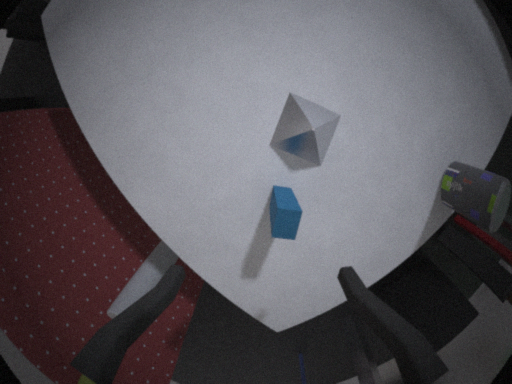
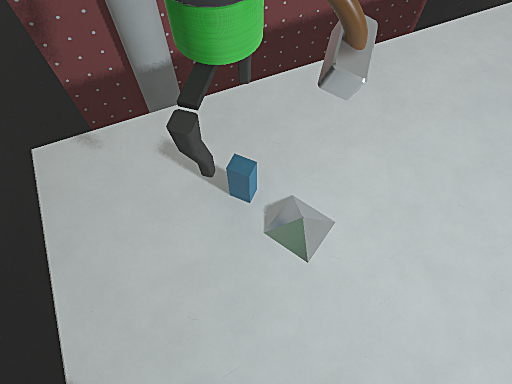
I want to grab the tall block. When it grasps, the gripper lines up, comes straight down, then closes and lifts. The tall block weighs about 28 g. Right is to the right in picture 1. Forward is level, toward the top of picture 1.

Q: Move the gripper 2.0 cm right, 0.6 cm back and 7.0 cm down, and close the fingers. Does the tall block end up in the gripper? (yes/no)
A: no

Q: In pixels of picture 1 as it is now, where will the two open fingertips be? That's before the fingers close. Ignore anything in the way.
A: (228, 231) and (332, 231)

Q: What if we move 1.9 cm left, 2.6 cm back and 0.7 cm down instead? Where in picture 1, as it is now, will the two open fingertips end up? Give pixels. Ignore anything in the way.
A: (173, 286) and (305, 293)

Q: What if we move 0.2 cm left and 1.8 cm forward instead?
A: (176, 251) and (341, 252)

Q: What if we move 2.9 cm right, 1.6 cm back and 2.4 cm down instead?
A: (232, 270) and (355, 265)

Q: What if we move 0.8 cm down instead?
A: (188, 264) and (335, 266)
